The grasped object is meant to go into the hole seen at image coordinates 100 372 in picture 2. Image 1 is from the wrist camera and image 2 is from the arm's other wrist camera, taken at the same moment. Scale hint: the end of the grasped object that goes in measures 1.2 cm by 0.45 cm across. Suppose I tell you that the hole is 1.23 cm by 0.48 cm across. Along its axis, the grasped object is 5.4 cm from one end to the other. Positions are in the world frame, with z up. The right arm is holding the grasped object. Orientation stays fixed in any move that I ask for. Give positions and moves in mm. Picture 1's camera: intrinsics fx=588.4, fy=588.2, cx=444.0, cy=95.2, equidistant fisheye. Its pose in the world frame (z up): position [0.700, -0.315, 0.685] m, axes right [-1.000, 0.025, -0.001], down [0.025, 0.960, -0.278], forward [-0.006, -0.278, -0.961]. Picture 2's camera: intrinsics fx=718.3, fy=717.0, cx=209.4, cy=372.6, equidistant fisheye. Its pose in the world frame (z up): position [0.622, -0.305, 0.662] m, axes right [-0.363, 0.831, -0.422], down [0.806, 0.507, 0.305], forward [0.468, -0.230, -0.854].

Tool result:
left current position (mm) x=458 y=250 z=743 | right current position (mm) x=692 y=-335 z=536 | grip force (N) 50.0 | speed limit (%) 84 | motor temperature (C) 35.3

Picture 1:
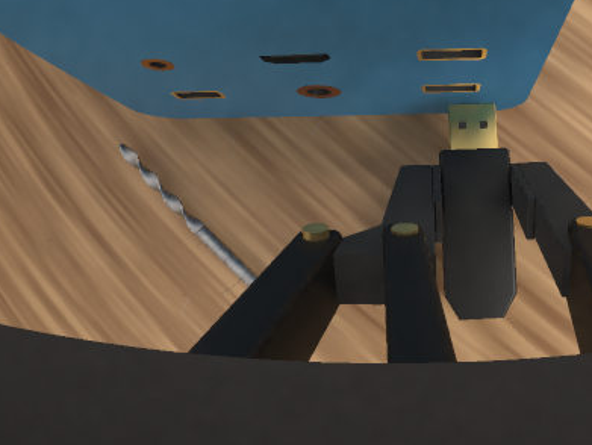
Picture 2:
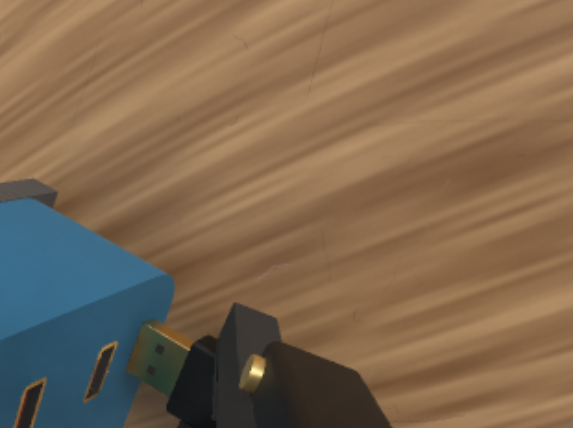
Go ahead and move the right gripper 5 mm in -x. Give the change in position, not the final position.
x=-5 y=0 z=0
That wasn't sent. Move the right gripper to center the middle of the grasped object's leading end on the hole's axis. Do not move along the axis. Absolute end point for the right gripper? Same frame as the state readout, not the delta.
x=697 y=-335 z=545
